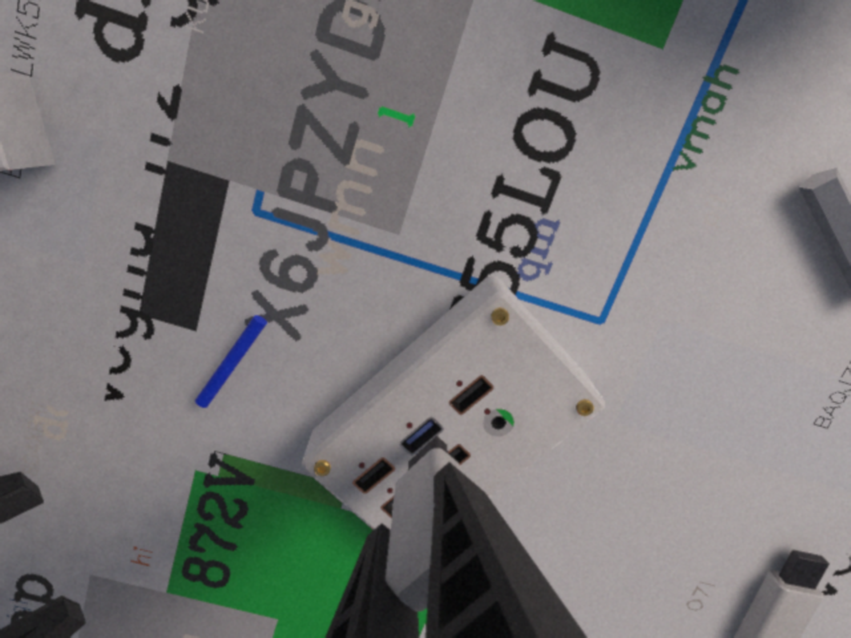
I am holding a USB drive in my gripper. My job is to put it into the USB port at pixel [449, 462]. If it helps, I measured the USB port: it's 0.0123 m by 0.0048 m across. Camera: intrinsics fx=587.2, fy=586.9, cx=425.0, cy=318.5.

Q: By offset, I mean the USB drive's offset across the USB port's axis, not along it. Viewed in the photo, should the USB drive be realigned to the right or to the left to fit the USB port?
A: Right
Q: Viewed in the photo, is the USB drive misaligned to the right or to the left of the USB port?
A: Left
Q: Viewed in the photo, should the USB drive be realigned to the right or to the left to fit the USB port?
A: Right
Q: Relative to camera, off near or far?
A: Near
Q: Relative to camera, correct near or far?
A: Far
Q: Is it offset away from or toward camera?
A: Toward
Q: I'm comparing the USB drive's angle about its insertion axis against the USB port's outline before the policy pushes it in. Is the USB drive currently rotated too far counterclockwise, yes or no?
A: Yes.
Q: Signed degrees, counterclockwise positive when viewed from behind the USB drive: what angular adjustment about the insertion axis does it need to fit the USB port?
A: -3
